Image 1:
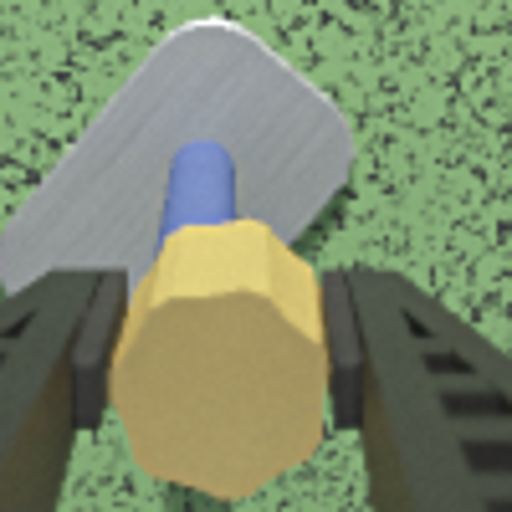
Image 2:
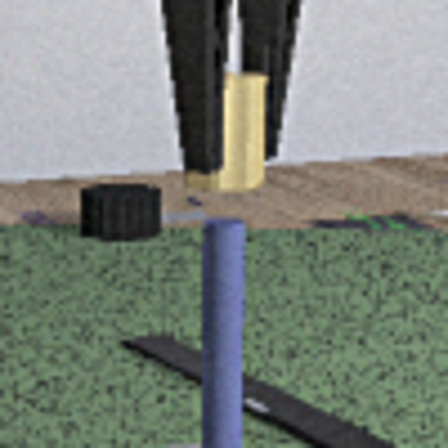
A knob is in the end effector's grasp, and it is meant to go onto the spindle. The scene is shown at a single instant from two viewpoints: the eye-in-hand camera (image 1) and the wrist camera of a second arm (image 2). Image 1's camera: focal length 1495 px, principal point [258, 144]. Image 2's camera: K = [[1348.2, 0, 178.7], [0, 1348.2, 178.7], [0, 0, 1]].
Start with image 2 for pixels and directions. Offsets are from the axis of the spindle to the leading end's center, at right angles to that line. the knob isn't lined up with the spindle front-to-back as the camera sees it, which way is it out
forward, toward the camera
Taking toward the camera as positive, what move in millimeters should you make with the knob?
-3.4 mm
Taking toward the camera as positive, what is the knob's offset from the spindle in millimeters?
3.4 mm
